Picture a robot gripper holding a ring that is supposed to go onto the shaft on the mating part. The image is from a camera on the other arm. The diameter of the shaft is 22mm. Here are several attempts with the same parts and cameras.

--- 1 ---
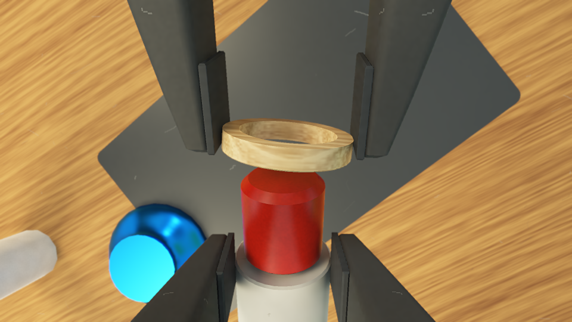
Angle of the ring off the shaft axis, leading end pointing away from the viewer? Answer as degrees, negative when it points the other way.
-7
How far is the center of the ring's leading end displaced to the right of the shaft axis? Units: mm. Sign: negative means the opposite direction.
0.8
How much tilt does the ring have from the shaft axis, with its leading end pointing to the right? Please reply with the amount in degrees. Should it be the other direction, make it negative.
-5
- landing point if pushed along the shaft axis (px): (286, 187)

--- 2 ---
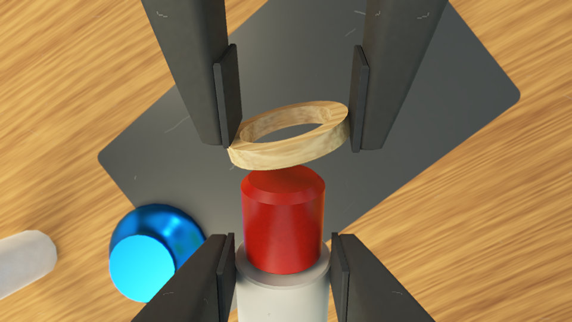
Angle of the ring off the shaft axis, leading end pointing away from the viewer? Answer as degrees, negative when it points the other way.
1
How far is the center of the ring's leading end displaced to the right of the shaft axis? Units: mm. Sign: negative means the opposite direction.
1.7
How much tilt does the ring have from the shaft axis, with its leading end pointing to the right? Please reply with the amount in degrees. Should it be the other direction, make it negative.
14
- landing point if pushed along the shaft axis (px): (289, 179)

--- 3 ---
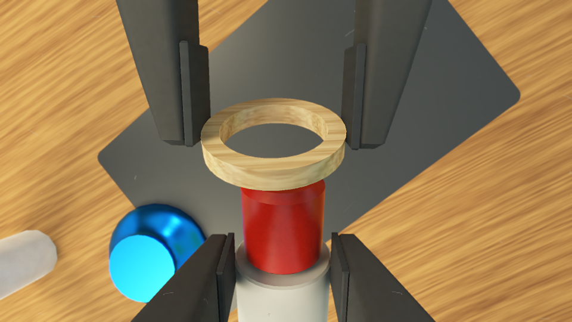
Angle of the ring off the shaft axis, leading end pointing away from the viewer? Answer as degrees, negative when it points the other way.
11
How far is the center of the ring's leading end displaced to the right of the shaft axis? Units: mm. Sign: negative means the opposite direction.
-2.0
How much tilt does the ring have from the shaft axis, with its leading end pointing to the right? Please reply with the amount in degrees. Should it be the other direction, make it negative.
1
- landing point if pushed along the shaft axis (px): (274, 199)

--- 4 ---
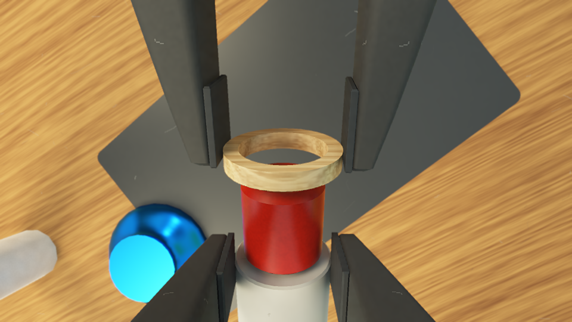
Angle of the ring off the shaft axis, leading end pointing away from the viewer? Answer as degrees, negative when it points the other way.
0
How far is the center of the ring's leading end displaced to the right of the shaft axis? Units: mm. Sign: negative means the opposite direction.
0.0
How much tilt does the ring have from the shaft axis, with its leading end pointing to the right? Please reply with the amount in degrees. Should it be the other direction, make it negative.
0
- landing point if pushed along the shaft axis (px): (283, 176)

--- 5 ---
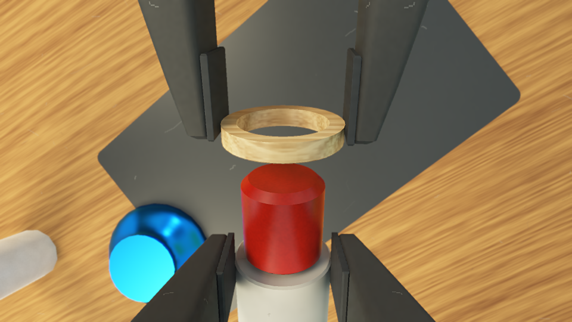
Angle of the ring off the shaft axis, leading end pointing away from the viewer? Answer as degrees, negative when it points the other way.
0
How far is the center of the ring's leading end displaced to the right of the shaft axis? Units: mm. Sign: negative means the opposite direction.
0.0
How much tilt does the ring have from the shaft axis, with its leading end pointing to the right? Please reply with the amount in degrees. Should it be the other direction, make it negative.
0
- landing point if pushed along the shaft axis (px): (283, 176)

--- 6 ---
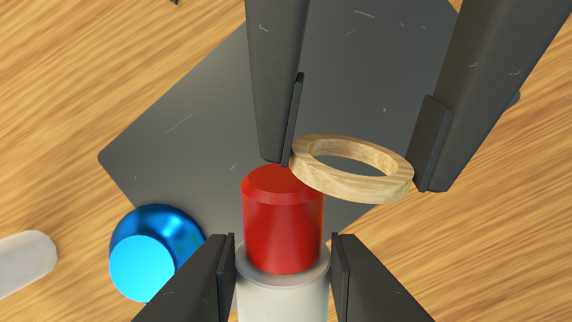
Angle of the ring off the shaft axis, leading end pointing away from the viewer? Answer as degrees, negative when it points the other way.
-2
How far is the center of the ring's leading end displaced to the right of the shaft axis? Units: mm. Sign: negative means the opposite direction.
16.2
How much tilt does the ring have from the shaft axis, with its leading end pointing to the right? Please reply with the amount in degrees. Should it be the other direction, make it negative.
-9
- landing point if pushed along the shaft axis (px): (346, 182)

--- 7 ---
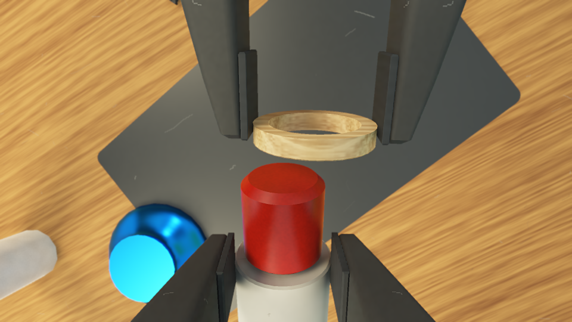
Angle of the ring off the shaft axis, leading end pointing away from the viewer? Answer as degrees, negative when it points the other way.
-4
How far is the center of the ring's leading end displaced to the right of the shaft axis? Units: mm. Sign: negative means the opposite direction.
7.6
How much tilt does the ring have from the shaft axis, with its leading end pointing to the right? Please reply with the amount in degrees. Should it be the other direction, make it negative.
0
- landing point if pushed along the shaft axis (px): (312, 177)

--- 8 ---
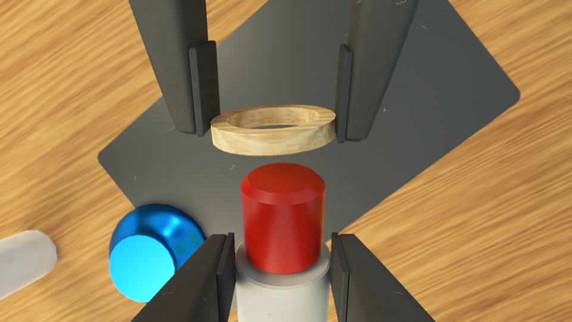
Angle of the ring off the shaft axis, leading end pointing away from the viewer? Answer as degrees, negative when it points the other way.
-4
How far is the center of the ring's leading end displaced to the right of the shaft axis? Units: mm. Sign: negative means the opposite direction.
-2.1
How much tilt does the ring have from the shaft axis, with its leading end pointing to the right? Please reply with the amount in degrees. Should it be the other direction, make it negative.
3
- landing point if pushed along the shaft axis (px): (274, 177)
